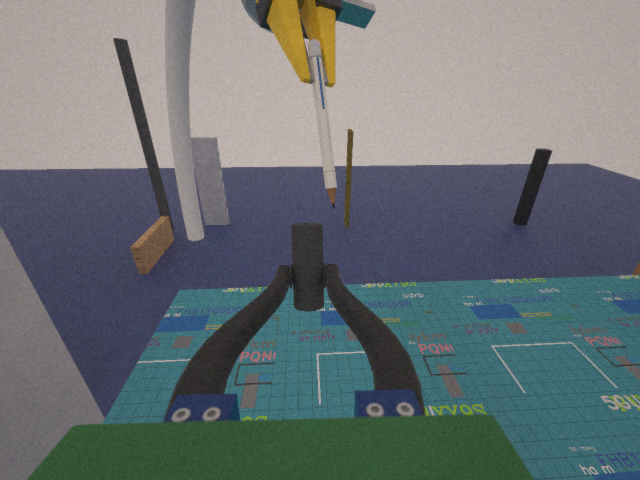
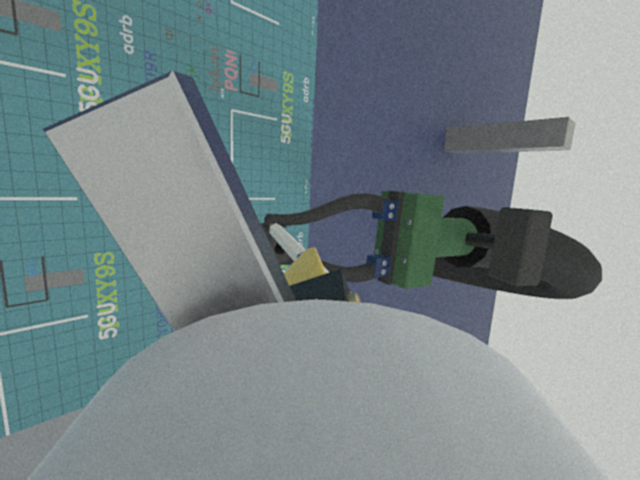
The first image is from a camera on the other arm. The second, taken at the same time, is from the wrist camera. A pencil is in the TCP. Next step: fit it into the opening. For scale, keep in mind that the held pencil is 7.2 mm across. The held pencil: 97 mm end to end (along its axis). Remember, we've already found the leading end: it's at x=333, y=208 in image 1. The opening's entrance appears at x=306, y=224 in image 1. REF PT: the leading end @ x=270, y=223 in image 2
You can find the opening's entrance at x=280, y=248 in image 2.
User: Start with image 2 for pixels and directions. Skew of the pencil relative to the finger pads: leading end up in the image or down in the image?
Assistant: Up
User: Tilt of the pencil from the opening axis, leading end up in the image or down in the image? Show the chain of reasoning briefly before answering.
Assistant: Leading end at x=270, y=223
50 mm back along its center line: x=297, y=252
If it were straight, that would be at x=297, y=240
The difference has a component of 12.0 px down in the image
At about 2.22 px/mm, that's 12.0 / 2.22 = 5.4 mm
Its rear end leans asin(5.4 / 50) = 6° that way, so its leading end points up in the image
So: Up
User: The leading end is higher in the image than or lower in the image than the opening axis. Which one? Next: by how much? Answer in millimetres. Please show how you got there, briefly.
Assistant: Leading end at x=270, y=223, opening at x=280, y=248
Gap along the axis ≈ 8.9 mm
Pushed straight in, it lands at x=266, y=221
Its miss has a component of 27.8 px up in the image
Scale that way ≈ 1.59 px/mm
Offset = 27.8 / 1.59 = 17.5 mm
So: Higher, 17.5 mm
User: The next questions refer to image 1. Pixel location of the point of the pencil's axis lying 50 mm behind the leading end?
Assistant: x=323, y=125
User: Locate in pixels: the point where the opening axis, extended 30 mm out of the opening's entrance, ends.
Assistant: x=305, y=172
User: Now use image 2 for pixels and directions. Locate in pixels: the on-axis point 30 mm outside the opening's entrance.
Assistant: x=295, y=260
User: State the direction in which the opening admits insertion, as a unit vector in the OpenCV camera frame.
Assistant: [-0.39, -0.19, 0.90]
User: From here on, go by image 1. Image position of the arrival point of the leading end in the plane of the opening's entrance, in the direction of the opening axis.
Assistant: x=333, y=222
